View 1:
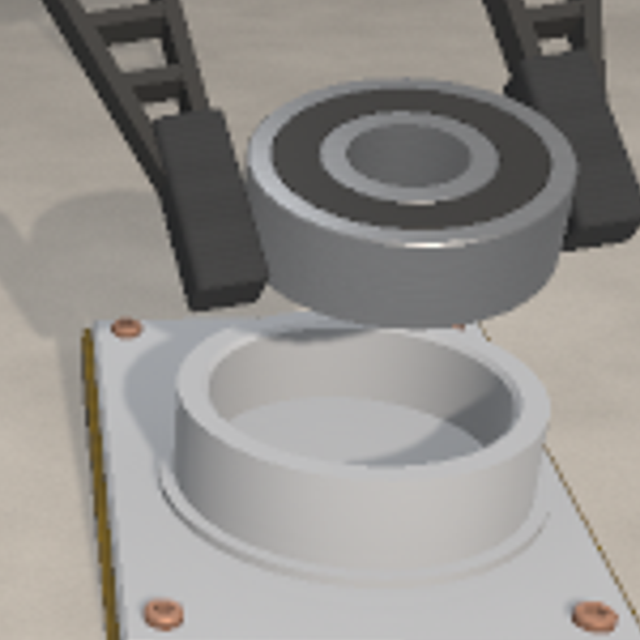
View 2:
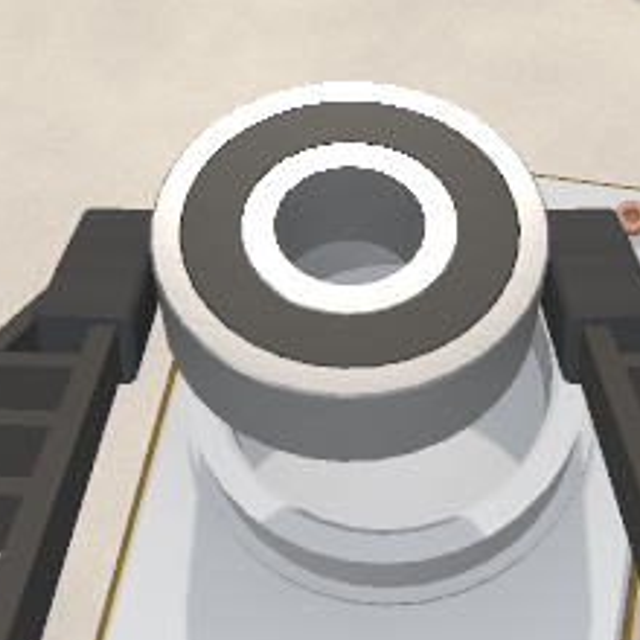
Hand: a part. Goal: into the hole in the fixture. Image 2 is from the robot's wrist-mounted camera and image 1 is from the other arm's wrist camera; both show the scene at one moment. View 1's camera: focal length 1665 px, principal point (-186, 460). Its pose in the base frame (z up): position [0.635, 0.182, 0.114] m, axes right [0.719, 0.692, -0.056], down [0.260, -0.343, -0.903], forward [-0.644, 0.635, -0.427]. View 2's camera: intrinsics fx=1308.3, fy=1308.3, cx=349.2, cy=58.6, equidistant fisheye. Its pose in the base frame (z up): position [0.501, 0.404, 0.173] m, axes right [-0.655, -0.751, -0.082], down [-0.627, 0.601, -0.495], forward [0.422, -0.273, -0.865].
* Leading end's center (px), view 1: (396, 237)
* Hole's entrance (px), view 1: (358, 387)
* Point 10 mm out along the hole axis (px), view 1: (366, 321)
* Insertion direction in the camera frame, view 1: [0.07, 0.86, 0.51]
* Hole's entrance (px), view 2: (386, 367)
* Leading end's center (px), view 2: (349, 296)
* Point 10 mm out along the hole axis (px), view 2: (382, 334)
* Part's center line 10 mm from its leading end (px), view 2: (349, 239)
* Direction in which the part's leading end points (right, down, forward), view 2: [0.00, 0.71, 0.70]
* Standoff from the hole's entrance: 21.6 mm
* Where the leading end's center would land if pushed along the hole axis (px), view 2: (361, 371)
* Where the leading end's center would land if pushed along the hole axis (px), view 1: (378, 383)
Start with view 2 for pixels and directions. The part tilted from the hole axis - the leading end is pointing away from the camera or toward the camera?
Toward
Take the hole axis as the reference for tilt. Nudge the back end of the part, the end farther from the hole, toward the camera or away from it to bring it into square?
Toward the camera
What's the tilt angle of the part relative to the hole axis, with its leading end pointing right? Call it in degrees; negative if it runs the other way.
-5
